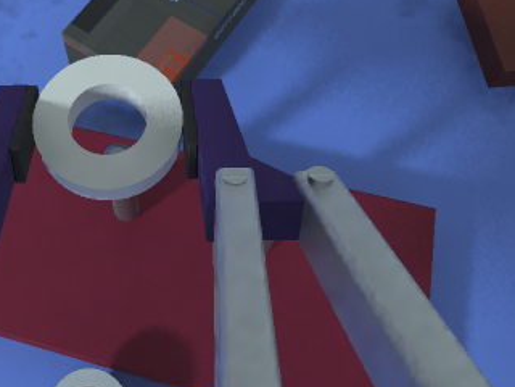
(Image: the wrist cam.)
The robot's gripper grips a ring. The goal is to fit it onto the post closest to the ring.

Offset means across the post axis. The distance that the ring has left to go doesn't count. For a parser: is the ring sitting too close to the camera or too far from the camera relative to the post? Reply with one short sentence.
It is too far from the camera.
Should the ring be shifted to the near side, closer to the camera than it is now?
Yes
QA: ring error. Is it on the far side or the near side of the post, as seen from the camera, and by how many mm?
Far side, 5.0 mm
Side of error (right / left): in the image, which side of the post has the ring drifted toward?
Left
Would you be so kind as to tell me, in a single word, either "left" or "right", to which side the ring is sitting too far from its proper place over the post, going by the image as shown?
left
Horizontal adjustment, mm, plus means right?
1.0 mm
